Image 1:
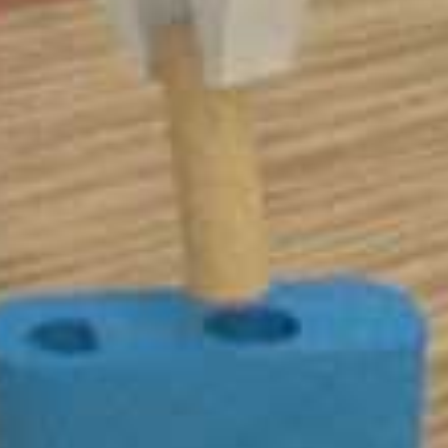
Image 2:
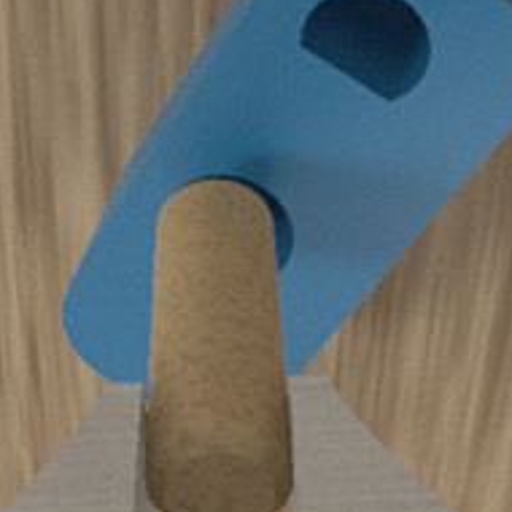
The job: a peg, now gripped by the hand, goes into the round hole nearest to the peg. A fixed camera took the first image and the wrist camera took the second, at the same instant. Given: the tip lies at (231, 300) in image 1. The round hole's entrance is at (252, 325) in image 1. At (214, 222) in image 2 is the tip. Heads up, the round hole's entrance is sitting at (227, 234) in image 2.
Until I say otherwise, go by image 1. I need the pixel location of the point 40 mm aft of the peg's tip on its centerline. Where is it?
(205, 85)

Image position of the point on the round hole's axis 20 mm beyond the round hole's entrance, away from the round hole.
(253, 225)

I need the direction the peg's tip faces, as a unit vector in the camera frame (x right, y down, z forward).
[0.07, 0.92, 0.38]

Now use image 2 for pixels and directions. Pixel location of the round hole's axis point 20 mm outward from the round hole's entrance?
(200, 316)

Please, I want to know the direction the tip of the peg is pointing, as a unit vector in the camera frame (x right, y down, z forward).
[0.00, -0.71, 0.70]

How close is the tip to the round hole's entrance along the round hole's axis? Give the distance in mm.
6.8 mm

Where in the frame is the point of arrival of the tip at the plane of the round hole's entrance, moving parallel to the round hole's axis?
(223, 196)

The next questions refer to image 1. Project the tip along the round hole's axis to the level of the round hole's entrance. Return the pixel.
(230, 333)

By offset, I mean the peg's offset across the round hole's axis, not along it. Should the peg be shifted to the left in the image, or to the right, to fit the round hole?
It should be shifted to the right.

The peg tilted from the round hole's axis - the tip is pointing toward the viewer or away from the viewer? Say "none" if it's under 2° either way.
toward

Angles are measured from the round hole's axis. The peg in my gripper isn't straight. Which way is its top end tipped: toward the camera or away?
Away from the camera.

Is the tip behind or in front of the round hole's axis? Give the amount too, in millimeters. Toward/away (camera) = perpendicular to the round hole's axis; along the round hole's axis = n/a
in front, 4.4 mm

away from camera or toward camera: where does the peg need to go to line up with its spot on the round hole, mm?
away from camera, 4.4 mm

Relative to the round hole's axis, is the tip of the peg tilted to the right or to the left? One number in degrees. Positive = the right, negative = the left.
7

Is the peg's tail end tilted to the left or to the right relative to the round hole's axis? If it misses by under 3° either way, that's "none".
left

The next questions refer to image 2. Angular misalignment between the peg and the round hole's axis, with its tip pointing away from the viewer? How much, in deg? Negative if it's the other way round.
3

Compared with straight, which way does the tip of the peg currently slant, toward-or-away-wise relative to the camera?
Away from the camera
